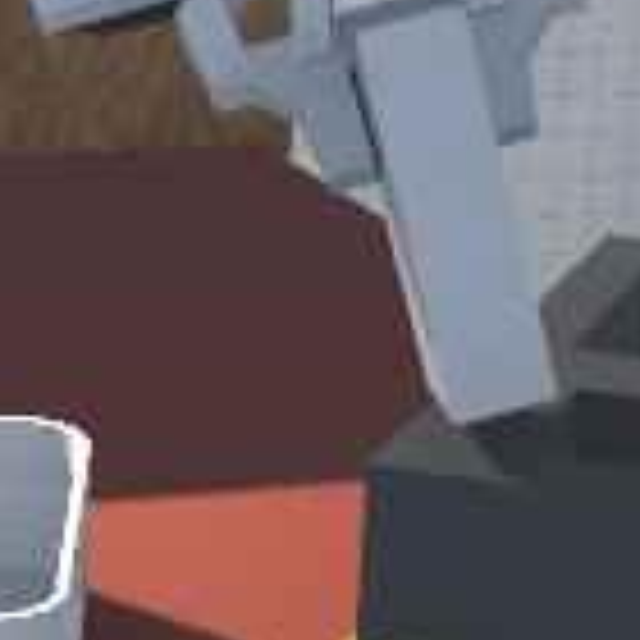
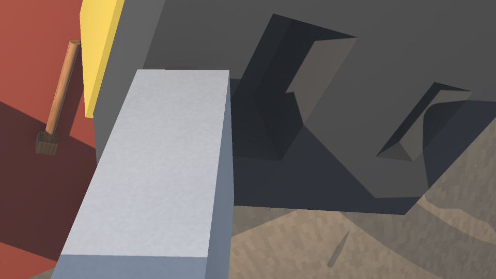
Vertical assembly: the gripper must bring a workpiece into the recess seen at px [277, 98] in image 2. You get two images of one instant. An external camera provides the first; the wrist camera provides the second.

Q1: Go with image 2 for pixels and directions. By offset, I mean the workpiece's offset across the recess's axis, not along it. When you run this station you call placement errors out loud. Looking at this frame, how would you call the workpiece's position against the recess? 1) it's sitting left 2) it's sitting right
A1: 1
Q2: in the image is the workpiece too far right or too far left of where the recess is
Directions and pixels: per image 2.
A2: too far left
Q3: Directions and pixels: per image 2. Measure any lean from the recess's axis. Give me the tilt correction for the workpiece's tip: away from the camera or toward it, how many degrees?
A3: Toward the camera, 11°
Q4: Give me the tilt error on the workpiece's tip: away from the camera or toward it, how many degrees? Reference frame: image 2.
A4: Away from the camera, 11°
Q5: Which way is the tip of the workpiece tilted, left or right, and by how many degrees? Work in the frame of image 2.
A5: Right, 15 degrees
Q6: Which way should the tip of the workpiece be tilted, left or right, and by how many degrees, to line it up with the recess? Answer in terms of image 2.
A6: Left, 15 degrees
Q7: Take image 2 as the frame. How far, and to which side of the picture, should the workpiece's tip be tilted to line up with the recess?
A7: 15° to the left
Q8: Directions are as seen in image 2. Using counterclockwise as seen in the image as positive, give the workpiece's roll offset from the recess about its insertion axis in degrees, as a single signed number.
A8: 24
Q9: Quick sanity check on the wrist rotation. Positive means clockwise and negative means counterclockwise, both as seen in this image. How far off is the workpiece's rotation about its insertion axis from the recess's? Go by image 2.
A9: -24°
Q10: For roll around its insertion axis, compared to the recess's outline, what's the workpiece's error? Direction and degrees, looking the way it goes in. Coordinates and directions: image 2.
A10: Counterclockwise 24°
